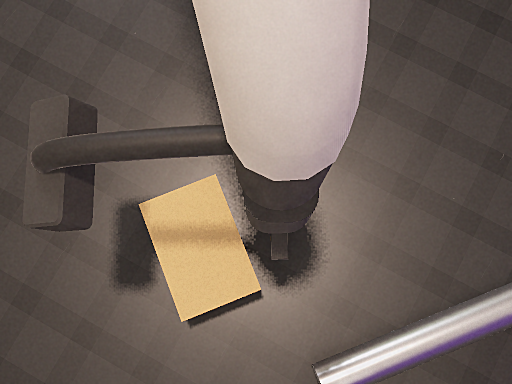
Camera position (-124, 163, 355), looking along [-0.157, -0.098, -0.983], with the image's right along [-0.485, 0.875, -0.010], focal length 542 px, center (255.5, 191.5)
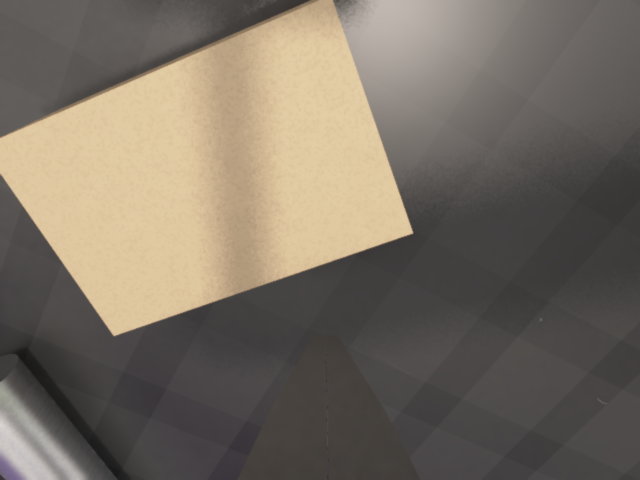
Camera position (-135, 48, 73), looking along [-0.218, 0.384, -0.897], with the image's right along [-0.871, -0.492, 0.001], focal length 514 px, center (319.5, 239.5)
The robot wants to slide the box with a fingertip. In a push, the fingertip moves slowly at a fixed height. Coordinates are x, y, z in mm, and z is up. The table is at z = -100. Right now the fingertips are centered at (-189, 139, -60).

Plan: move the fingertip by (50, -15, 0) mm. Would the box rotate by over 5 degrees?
Yes.

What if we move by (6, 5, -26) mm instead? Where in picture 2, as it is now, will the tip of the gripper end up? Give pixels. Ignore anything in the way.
(302, 309)

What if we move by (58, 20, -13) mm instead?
(145, 299)

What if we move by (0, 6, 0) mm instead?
(317, 363)

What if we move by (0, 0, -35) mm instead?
(324, 293)
